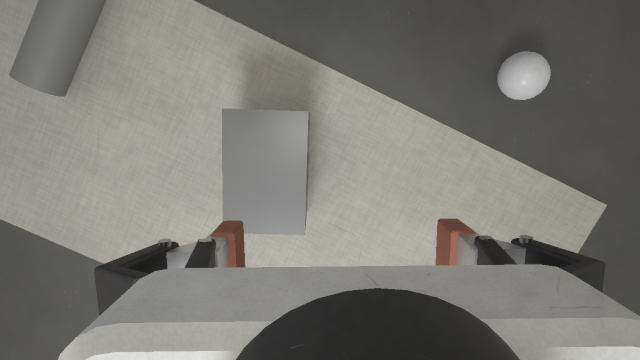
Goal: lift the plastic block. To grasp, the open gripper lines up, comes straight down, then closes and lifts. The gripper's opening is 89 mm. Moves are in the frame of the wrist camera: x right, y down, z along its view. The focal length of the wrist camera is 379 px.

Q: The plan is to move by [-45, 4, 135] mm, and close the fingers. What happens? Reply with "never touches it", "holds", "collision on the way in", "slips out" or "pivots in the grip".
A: holds

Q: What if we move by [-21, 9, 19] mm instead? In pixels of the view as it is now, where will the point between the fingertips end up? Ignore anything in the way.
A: [297, 257]

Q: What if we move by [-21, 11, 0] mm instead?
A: [294, 270]
